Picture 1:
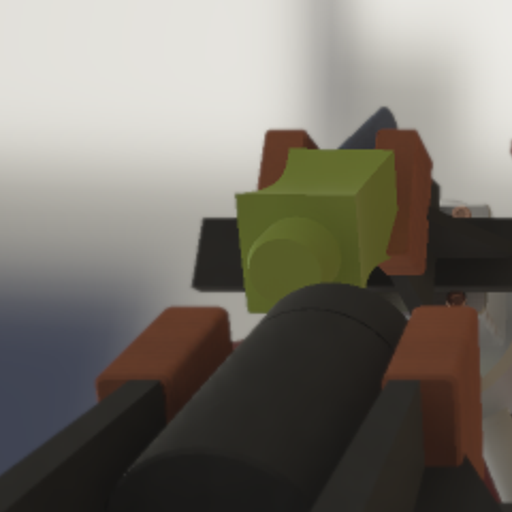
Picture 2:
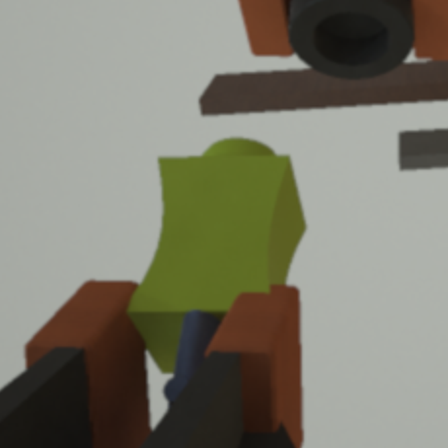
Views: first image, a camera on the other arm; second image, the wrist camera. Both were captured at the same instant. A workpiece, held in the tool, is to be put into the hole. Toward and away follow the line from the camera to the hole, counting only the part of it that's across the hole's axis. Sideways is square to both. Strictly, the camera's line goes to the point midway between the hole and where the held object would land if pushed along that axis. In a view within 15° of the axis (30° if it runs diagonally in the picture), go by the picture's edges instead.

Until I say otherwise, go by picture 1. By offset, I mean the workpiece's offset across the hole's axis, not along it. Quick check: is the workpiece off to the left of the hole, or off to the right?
It's off to the left.

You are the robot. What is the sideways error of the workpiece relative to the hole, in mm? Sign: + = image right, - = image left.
-14.6 mm
